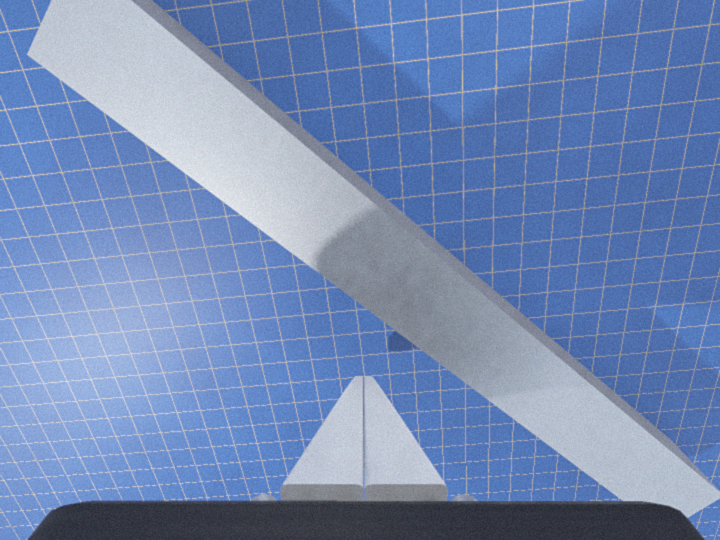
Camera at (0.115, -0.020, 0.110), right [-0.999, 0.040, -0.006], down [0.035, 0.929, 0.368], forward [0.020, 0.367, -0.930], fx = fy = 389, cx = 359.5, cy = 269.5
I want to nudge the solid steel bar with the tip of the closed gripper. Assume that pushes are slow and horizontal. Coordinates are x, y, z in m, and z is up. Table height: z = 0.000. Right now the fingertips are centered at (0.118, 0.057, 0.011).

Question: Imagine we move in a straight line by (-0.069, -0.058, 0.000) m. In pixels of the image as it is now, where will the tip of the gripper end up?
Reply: (627, 185)

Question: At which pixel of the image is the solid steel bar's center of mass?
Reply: (443, 303)

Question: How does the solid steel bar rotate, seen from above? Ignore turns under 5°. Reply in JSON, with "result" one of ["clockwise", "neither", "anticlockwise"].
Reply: {"result": "anticlockwise"}

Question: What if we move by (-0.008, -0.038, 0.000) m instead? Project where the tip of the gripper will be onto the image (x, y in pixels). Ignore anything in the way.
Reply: (386, 268)

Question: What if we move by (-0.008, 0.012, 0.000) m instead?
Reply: (389, 412)

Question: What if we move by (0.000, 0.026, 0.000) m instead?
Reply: (366, 446)

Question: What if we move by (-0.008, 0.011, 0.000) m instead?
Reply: (391, 408)
